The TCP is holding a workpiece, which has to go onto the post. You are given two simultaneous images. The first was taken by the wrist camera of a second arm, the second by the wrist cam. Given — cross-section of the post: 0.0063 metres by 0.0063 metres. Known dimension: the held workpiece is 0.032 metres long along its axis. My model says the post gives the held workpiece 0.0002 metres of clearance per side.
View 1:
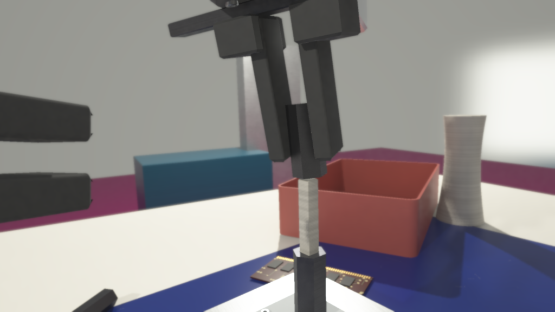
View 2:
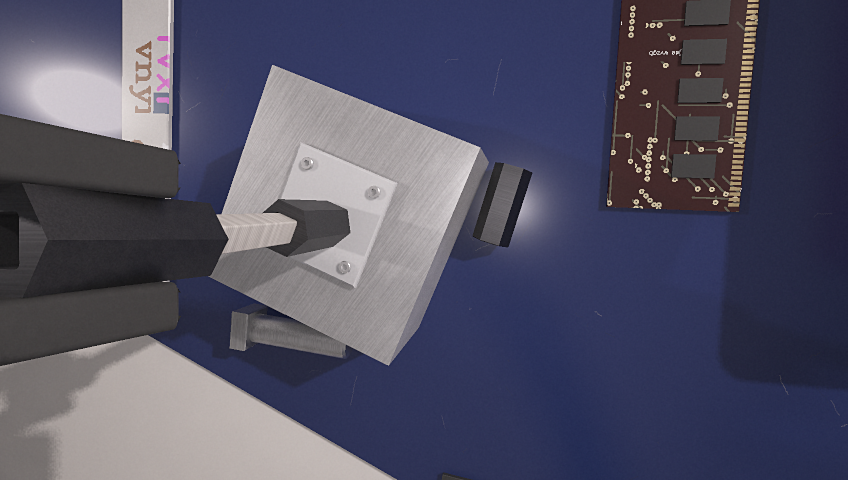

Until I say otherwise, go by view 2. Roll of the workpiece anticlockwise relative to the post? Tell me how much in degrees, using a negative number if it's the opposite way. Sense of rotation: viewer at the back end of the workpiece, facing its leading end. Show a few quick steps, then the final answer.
Across its leading end, its midline runs from [193, 203] to [194, 275]
Matched to the post, that would run from [206, 206] to [182, 271]
So it's rolled about 24° anticlockwise
Final answer: +24

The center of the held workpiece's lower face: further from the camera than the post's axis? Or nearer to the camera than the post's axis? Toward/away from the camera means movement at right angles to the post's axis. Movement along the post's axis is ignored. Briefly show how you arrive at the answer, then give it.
View 2: leading end at [194, 239], post at [193, 236]
View 1: leading end at [310, 175], post at [308, 178]
Let g be the gap along the axis, d the offset away from view 2's camera, and s the offset downward in view 2
s ≈ 0.6 mm
In view 2 it looks -0.1 mm out along the axis: 0.63 g + 0.78 d = -0.1
In view 1 it looks 1.4 mm out along the axis: 0.98 g - 0.2 d - 0.06 s = 1.4
Solving: g = 1.2 mm, d = -1.1 mm
Final answer: Nearer

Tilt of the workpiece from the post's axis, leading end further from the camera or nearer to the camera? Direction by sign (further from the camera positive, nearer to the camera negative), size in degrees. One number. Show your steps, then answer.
Leading end at [194, 239]
30 mm back along its center line: [11, 240]
If it were straight, that would be at [20, 257]
The difference has a component of 6.6 px further from the camera
At about 6.57 px/mm, that's 6.6 / 6.57 = 1.0 mm
Its back end leans asin(1.0 / 30) = 2° that way, so its leading end points nearer to the camera
Final answer: -2

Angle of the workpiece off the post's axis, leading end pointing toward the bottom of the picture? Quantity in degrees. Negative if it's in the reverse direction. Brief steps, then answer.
Leading end at [194, 239]
30 mm back along its center line: [11, 240]
If it were straight, that would be at [20, 257]
The difference has a component of 17.8 px toward the top of the picture
At about 8.3 px/mm, that's 17.8 / 8.3 = 2.1 mm
Its back end leans asin(2.1 / 30) = 4° that way, so its leading end points toward the bottom of the picture
Final answer: +4
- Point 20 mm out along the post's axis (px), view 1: [307, 133]
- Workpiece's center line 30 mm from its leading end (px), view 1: [303, 106]
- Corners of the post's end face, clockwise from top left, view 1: [299, 178], [308, 176], [316, 178], [307, 180]
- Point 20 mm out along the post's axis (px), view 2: [96, 245]
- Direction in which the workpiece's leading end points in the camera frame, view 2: [0.24, 0.00, 0.97]
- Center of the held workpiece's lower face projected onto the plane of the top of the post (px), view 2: [198, 239]
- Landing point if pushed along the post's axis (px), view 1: [310, 178]
